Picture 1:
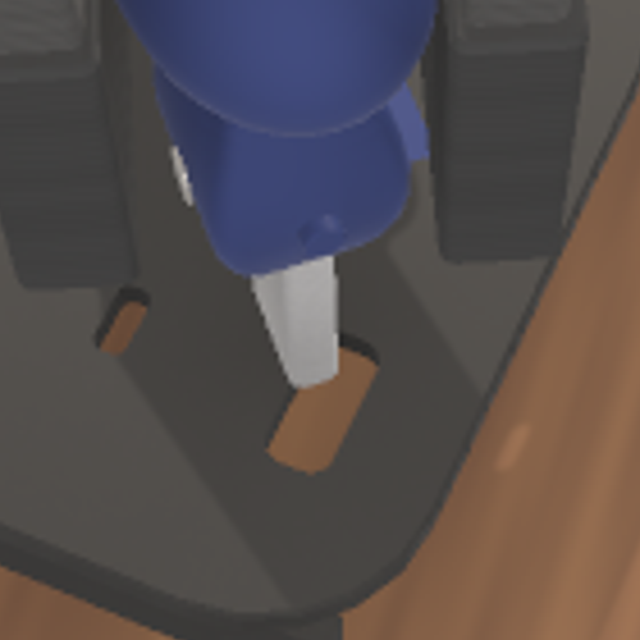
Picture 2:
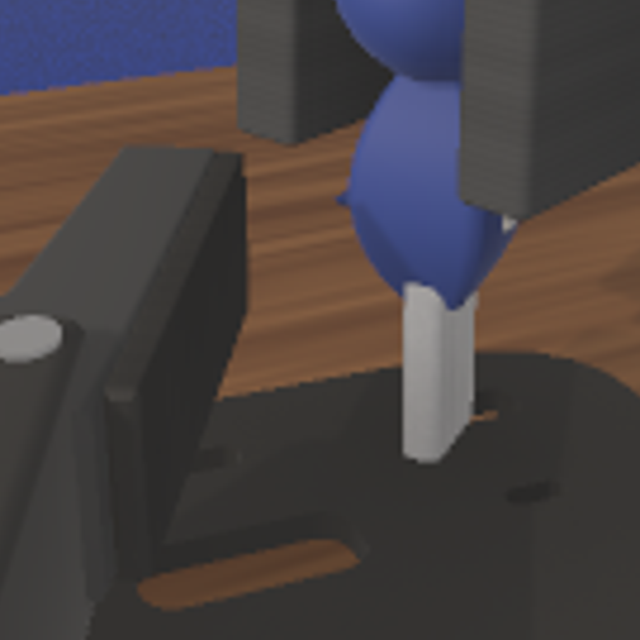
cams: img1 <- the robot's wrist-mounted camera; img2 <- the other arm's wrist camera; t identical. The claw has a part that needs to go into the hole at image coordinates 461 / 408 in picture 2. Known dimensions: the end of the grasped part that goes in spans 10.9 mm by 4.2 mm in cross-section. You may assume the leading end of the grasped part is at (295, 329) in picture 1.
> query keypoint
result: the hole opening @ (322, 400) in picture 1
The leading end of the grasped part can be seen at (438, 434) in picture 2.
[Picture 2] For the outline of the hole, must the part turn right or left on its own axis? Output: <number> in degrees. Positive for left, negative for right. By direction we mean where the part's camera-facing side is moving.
44
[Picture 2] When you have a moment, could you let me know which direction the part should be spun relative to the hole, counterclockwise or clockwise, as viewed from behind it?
Clockwise
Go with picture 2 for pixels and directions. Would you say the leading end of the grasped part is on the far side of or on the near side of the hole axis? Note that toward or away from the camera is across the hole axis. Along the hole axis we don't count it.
near side
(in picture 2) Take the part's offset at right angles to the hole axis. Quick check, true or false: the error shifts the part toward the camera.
True
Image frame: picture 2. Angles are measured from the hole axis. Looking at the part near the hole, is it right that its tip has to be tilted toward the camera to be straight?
Yes
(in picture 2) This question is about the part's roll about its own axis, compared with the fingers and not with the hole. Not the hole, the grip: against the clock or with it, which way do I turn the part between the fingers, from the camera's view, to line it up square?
with
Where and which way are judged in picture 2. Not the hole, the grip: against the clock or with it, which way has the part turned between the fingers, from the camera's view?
against
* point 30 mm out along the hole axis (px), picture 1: (313, 211)
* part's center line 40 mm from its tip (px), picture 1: (274, 32)
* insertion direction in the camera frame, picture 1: [-0.03, 0.37, 0.93]
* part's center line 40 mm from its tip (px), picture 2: (445, 70)
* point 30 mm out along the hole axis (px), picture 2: (472, 146)
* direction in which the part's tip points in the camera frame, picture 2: [-0.03, 0.96, 0.29]
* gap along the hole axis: 0.3 mm
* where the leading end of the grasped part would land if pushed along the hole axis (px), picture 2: (438, 437)
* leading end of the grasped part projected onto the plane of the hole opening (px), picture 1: (295, 331)
